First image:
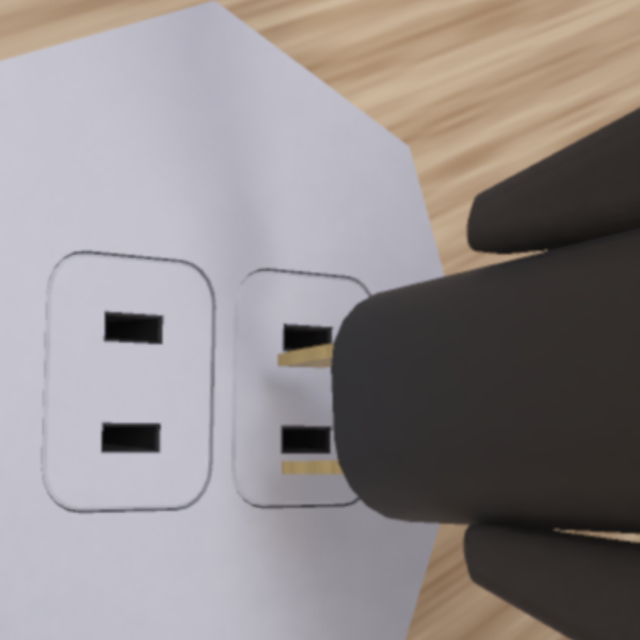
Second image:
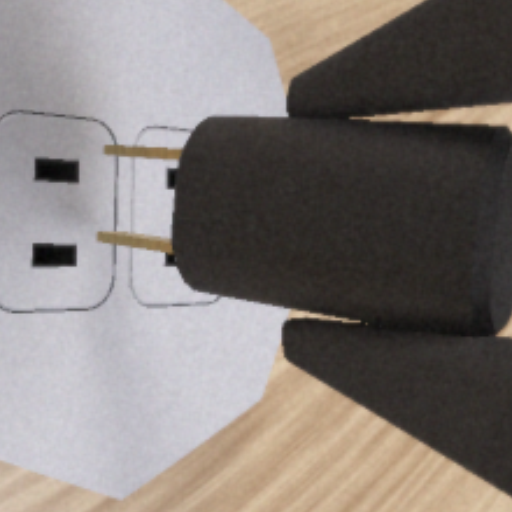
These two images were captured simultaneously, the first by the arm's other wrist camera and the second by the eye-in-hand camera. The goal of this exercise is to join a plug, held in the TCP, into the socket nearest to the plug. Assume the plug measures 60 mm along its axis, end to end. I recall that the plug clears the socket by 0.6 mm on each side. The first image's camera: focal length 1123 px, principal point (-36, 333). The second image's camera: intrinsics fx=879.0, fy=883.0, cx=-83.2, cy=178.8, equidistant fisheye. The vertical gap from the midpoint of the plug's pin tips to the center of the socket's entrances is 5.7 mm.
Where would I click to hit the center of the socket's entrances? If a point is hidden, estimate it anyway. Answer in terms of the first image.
(307, 389)

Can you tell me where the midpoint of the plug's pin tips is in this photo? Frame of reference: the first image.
(300, 414)

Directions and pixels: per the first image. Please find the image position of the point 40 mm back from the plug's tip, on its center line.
(570, 388)

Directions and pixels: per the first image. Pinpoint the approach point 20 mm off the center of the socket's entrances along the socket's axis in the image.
(437, 392)

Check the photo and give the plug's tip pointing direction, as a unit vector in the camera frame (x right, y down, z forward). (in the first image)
[-0.29, 0.12, 0.95]

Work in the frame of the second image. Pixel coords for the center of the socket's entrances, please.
(56, 213)

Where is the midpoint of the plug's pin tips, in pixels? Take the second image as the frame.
(112, 193)

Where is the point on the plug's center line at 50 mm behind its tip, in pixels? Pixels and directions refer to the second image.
(429, 227)

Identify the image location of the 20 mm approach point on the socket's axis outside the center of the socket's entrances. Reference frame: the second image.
(143, 213)

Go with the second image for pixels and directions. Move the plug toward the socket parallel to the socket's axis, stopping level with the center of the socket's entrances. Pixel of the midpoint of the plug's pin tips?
(89, 194)

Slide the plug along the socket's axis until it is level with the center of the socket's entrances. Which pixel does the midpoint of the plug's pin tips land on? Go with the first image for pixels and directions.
(268, 412)

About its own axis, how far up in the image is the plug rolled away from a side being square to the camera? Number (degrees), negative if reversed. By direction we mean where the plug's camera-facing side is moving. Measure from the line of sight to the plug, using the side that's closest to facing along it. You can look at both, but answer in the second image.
-2

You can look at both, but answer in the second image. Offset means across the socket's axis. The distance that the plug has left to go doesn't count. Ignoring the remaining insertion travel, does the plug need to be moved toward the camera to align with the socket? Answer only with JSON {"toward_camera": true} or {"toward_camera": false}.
{"toward_camera": true}

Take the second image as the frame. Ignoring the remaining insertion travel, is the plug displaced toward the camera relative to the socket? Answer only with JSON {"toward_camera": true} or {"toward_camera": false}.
{"toward_camera": false}

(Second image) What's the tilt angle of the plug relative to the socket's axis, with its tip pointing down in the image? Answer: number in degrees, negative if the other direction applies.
-5

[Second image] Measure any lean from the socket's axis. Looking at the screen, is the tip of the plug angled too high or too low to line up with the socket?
Too high

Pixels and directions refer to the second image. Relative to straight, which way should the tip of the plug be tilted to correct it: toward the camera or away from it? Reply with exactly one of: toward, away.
away

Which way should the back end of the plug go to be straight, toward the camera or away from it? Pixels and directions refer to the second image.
Toward the camera, by 9°.

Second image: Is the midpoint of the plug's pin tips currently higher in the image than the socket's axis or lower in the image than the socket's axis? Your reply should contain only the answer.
higher
